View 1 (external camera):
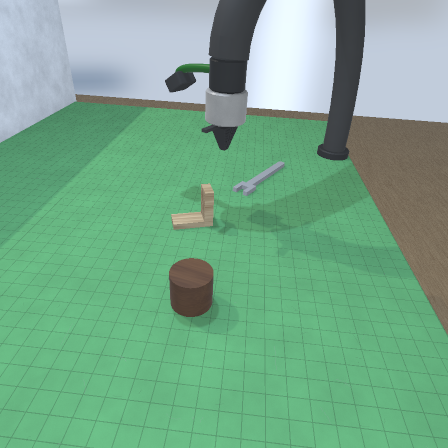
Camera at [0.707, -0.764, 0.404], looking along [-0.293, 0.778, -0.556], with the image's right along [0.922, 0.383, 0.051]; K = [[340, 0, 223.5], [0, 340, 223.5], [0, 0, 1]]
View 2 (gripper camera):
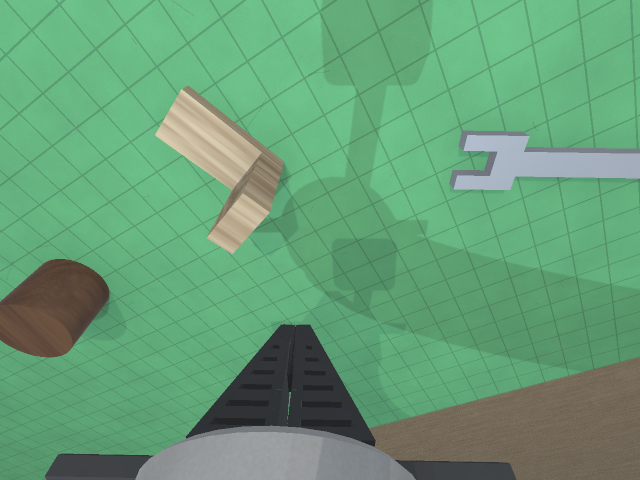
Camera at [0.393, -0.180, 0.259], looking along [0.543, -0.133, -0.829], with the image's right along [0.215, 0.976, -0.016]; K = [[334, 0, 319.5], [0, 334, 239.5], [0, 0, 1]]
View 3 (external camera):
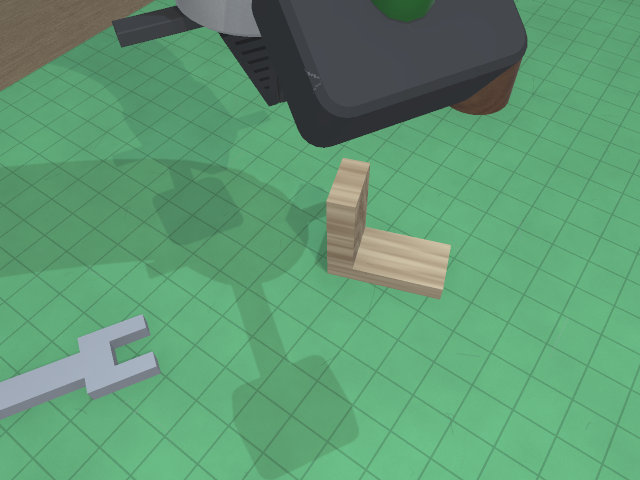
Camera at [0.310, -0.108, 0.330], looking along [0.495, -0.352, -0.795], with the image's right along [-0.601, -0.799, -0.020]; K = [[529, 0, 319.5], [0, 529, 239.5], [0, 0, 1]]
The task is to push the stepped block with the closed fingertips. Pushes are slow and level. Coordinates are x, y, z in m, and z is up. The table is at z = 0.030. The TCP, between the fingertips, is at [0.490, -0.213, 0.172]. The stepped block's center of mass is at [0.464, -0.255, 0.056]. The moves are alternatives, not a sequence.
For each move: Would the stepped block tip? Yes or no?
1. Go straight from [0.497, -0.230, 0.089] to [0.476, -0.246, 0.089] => No
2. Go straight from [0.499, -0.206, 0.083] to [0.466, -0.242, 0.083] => No
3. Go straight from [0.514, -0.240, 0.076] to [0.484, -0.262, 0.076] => No
